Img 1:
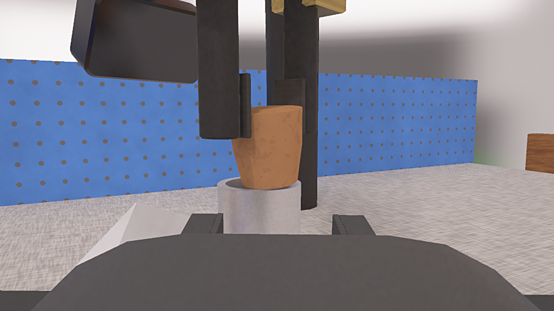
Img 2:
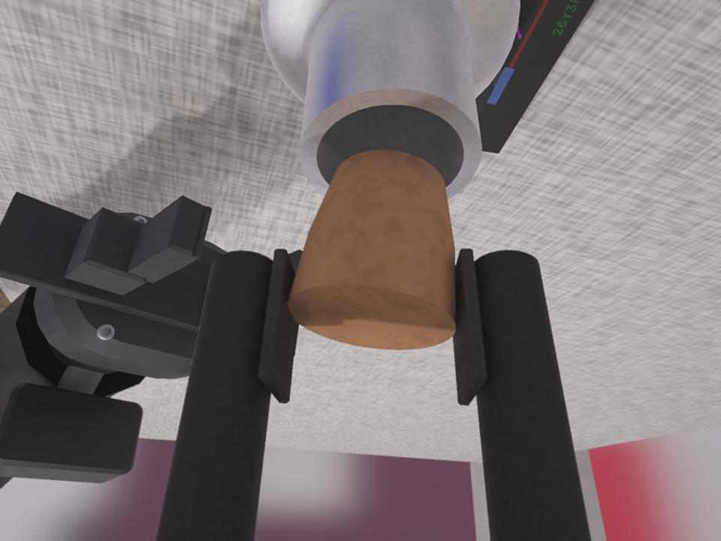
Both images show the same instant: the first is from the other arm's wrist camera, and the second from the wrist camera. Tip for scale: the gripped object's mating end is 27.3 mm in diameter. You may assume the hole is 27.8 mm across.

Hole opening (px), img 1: [259, 182]
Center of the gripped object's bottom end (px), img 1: [269, 180]
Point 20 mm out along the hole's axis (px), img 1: [258, 134]
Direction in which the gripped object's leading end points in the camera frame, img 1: [0.06, 0.97, 0.22]
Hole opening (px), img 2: [389, 162]
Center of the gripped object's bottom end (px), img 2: [389, 188]
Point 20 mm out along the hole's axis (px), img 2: [390, 252]
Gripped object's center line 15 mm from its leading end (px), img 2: [379, 253]
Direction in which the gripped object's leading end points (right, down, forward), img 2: [0.14, -0.88, 0.46]
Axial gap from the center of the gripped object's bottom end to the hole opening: 2 mm
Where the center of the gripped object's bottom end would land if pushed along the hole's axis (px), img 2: [389, 182]
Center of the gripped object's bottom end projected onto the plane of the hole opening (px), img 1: [269, 184]

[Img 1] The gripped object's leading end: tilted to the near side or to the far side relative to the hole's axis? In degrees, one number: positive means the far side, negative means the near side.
6

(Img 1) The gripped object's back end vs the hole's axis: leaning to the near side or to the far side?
Near side

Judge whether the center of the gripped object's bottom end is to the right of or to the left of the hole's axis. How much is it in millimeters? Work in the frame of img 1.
4 mm right

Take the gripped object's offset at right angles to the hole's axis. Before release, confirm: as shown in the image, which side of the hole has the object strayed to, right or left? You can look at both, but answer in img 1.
Right

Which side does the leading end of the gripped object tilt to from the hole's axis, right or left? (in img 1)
Right

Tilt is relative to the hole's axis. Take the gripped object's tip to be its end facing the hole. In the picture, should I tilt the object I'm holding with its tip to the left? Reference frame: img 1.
Yes

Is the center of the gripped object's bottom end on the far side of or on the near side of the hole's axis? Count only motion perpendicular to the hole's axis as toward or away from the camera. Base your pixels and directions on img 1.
Near side

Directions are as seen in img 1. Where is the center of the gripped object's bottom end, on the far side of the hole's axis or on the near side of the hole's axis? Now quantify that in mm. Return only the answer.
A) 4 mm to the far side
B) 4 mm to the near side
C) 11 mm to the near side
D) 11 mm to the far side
B
